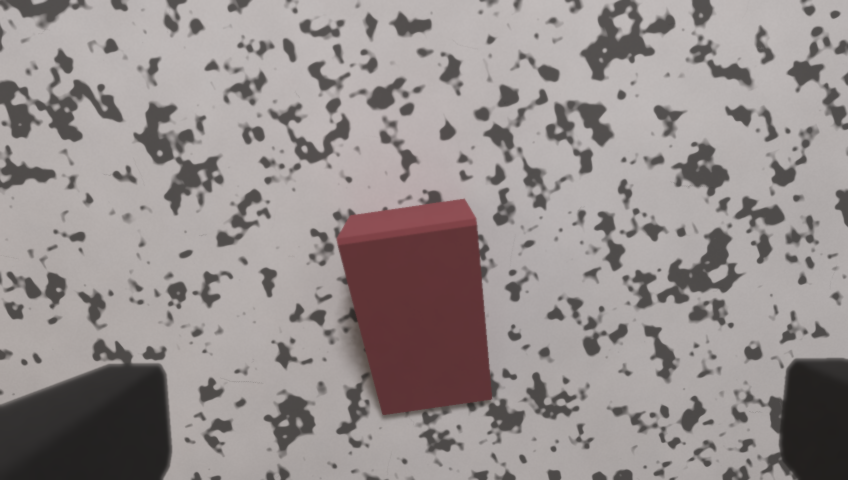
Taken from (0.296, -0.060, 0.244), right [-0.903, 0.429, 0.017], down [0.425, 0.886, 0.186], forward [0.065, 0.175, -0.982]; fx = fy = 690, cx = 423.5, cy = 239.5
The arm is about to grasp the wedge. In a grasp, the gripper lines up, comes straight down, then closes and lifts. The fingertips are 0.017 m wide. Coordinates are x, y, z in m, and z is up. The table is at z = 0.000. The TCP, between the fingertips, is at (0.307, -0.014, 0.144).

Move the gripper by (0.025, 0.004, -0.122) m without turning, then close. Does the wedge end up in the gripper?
Yes

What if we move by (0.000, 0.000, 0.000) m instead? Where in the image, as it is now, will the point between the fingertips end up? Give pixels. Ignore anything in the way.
(477, 409)

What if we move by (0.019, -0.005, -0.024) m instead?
(366, 373)

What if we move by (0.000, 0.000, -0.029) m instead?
(464, 346)

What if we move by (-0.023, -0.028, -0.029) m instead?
(512, 166)

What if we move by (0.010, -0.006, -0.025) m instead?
(402, 350)

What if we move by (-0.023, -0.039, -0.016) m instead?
(498, 110)
